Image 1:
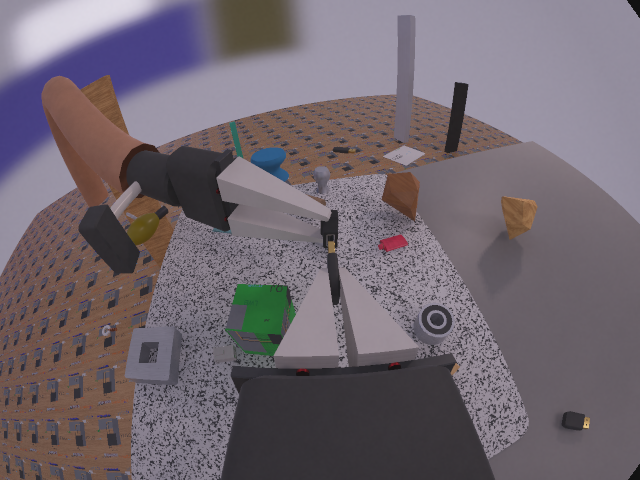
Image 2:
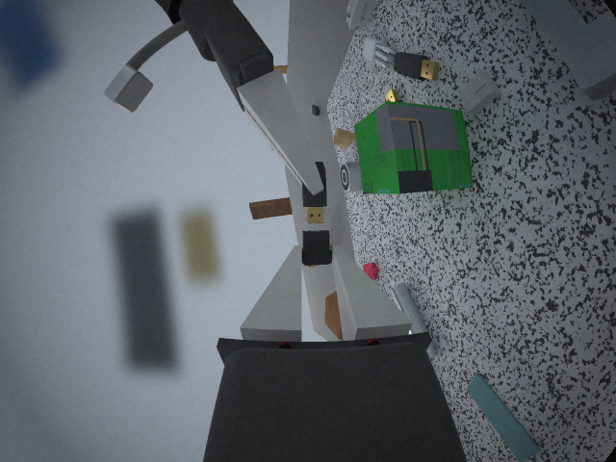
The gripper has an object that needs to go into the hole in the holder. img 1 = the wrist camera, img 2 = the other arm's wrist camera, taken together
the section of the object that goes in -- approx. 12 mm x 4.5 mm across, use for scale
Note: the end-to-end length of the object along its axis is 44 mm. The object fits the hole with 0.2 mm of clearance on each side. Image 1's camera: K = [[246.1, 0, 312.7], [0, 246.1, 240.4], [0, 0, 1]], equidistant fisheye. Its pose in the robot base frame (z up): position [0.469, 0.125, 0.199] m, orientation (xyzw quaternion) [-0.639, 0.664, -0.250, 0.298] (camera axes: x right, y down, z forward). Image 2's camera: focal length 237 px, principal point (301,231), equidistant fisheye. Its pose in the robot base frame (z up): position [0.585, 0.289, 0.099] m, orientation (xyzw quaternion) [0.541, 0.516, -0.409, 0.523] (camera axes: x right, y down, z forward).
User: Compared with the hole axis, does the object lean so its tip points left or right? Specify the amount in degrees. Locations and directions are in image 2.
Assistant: 0°

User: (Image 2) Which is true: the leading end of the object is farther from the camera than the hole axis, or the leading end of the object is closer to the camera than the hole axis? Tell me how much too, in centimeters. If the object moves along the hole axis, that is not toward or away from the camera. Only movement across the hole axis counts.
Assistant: 0.00 cm
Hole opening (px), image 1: (330,240)
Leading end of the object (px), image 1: (330,246)
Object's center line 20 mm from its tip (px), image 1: (332,268)
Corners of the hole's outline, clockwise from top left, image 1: (327,235), (334,235), (333,245), (327,245)
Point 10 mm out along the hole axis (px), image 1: (331,251)
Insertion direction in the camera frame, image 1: [-0.01, -0.77, 0.64]
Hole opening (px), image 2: (315,231)
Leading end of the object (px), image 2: (315,223)
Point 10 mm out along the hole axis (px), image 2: (315,217)
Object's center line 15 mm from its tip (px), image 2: (314,202)
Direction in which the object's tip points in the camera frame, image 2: [0.03, 1.00, 0.08]
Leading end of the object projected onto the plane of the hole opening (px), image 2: (315,231)
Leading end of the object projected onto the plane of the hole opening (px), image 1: (330,240)

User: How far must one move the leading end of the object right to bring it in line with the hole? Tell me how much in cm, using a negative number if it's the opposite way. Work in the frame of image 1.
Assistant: 0.00
